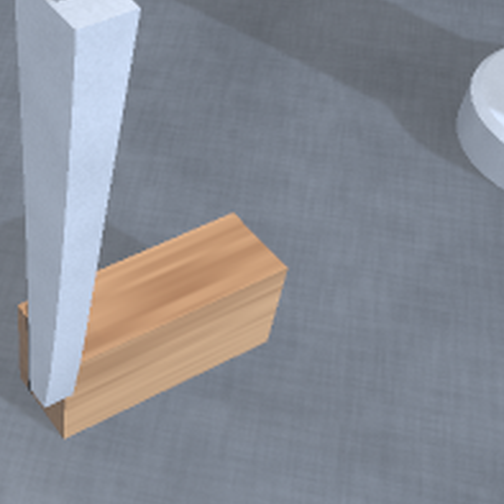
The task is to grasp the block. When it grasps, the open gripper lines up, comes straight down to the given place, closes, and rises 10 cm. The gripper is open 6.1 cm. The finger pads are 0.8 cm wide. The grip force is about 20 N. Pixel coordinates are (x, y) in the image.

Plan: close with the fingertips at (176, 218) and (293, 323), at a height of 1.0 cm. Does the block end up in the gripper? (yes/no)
no
